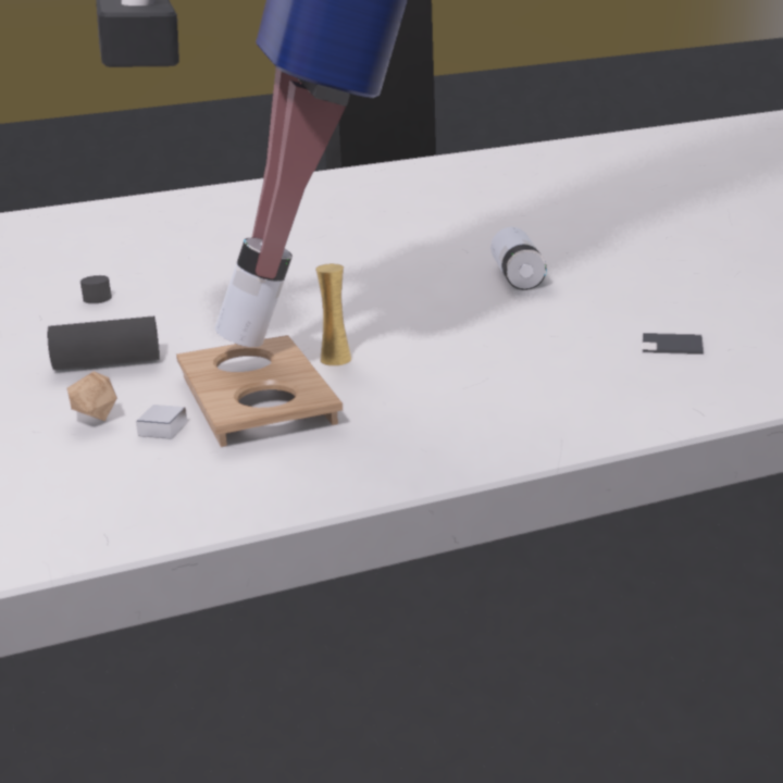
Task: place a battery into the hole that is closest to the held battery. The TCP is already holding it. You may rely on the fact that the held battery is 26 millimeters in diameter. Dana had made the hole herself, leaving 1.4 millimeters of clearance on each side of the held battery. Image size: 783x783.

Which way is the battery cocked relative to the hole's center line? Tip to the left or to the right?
Left
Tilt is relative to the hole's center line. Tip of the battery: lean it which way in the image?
Right
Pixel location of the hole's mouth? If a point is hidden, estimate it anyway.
(243, 359)
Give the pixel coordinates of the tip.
(238, 336)
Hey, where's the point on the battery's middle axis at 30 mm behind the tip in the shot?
(256, 283)
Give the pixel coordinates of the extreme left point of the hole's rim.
(216, 362)
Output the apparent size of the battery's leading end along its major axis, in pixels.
50 px
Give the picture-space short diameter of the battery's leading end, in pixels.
17 px
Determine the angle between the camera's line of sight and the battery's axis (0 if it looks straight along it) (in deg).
70.4°
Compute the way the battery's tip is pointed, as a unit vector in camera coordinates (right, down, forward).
[-0.34, 0.88, 0.34]
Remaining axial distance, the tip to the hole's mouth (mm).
12.8 mm
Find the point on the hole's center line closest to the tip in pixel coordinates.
(241, 336)
